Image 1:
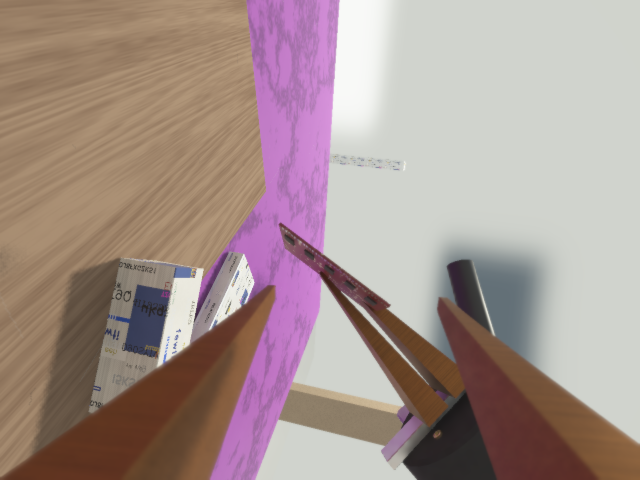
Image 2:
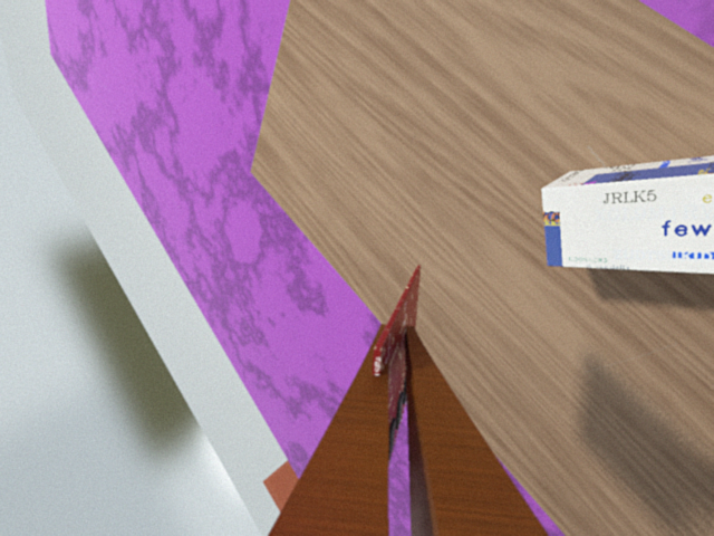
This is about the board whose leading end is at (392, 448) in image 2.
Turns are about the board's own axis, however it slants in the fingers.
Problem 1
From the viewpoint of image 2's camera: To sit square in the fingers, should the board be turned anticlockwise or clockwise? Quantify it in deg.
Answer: 11 degrees anticlockwise

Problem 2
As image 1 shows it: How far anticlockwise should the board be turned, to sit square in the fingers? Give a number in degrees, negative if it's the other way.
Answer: -11

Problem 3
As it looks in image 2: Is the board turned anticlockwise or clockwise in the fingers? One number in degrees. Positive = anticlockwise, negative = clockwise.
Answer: -11

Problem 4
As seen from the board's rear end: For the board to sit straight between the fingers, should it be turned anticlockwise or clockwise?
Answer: Anticlockwise
